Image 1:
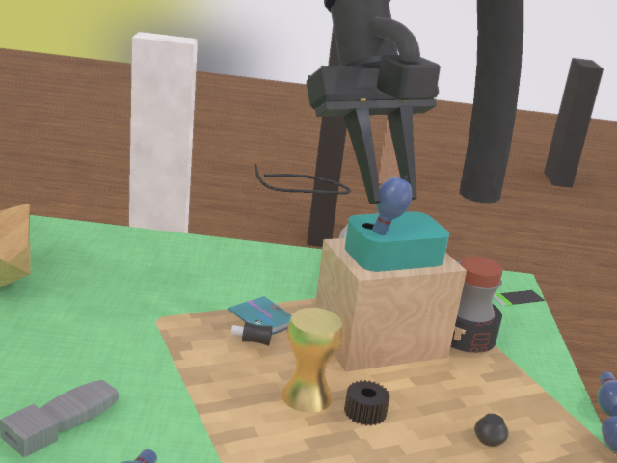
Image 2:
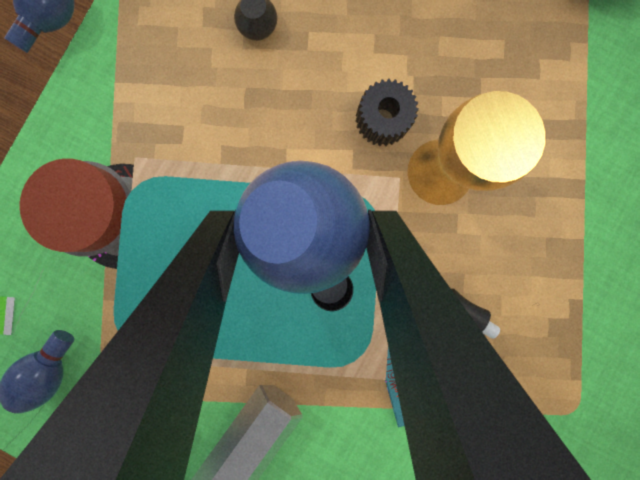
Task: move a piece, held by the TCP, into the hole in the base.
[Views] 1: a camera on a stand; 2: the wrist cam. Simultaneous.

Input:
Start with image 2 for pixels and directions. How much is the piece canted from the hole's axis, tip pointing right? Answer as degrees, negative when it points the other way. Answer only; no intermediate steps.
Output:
17
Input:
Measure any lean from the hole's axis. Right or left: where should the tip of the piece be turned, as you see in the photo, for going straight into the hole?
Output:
left
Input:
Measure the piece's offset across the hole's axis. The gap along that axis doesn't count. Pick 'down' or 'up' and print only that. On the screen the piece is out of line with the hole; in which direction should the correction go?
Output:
down
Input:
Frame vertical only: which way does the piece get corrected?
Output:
Toward the bottom
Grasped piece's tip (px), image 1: (378, 232)
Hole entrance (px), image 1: (369, 226)
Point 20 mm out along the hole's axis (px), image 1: (373, 200)
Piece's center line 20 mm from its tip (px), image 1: (389, 207)
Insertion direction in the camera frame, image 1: [-0.11, 0.90, 0.41]
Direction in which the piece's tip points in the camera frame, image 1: [-0.36, 0.89, 0.28]
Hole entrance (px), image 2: (331, 289)
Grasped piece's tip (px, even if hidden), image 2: (334, 235)
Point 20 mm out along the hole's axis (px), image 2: (338, 299)
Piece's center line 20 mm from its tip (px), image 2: (313, 230)
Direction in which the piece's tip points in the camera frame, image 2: [0.29, 0.03, 0.96]
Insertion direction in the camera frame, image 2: [0.00, 0.03, 1.00]
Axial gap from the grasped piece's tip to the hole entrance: 1.6 mm
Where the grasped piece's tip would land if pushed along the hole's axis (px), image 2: (334, 235)
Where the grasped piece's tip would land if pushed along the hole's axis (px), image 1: (378, 234)
